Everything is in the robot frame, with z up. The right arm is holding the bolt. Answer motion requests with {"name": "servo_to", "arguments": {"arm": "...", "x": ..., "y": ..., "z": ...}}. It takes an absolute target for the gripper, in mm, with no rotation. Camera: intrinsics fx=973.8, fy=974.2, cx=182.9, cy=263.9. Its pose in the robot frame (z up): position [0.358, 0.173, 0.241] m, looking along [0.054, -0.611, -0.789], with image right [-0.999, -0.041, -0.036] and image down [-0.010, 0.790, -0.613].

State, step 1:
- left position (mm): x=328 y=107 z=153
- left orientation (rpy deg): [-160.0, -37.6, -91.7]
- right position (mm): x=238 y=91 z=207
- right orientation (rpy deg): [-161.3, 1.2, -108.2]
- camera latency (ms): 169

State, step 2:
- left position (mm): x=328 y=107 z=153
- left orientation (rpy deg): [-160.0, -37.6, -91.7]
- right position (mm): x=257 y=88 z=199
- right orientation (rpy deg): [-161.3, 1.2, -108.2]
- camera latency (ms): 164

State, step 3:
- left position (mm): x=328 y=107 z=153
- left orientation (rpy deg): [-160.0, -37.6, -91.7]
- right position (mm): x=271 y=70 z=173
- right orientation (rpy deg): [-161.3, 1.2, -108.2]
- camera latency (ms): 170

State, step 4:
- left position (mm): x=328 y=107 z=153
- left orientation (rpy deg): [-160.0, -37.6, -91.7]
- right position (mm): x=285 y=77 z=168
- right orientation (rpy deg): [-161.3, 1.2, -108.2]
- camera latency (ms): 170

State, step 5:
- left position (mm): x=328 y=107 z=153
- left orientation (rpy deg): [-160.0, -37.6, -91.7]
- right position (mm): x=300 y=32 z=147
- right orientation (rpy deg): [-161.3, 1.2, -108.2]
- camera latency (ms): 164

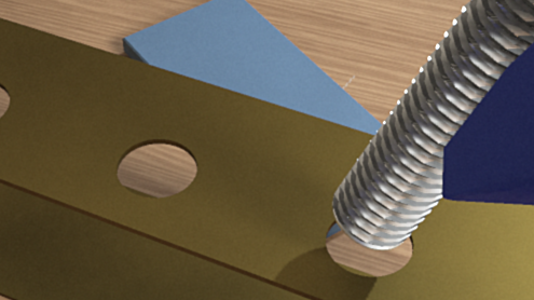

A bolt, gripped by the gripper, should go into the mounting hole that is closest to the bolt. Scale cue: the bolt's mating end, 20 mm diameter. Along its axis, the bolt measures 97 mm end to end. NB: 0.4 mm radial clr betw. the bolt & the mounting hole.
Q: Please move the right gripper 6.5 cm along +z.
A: {"name": "servo_to", "arguments": {"arm": "right", "x": 300, "y": 32, "z": 212}}

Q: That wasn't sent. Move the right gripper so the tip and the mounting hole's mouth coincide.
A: {"name": "servo_to", "arguments": {"arm": "right", "x": 299, "y": 32, "z": 137}}
